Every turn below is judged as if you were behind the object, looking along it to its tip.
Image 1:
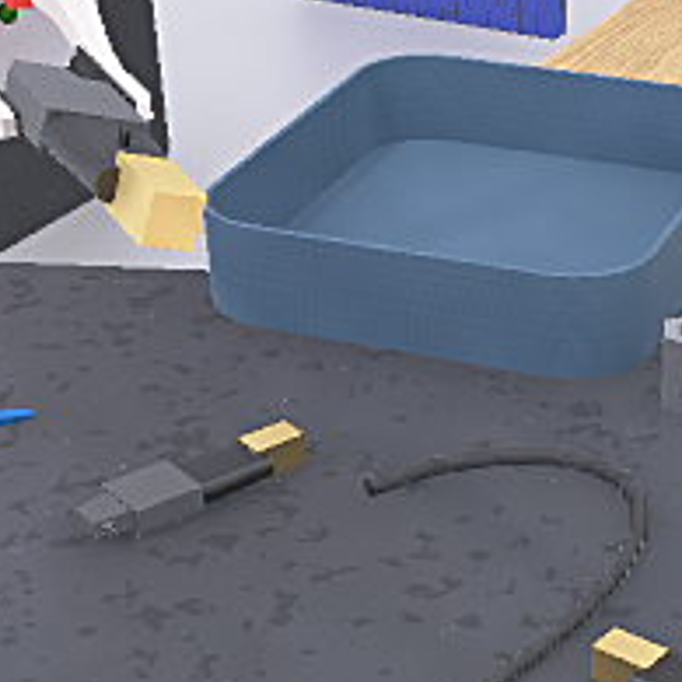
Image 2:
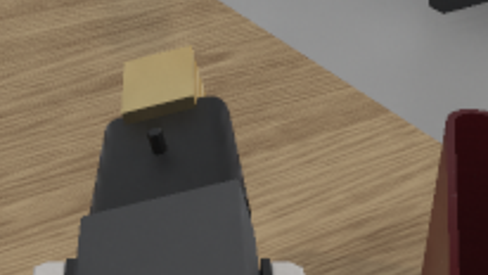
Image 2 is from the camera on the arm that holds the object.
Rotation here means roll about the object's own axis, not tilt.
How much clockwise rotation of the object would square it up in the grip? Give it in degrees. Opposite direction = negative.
15
